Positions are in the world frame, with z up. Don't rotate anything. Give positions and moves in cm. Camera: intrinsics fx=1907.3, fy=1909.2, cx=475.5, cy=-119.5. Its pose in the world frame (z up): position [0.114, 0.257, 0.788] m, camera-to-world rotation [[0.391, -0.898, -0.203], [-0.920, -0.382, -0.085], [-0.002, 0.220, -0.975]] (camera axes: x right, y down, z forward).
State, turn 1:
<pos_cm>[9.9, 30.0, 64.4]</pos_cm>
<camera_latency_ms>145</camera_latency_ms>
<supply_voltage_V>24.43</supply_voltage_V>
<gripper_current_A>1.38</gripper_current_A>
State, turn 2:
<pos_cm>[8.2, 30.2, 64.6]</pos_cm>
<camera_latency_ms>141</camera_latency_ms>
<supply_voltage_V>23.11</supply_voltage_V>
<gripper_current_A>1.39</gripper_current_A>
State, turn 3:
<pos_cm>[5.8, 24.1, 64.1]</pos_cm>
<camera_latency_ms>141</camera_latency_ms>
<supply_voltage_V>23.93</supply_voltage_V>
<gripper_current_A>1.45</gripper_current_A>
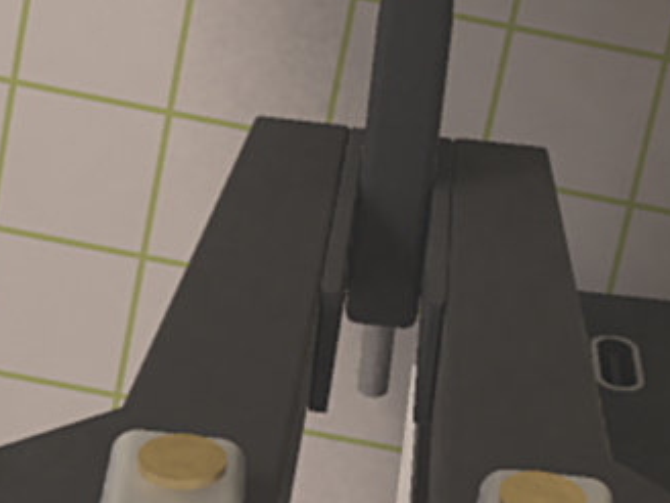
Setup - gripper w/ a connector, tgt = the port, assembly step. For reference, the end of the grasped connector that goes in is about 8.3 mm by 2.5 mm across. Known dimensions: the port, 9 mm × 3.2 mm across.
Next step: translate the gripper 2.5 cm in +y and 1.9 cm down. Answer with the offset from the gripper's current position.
[0.0, 2.5, -1.9]

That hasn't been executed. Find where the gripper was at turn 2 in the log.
[8.2, 30.2, 64.6]
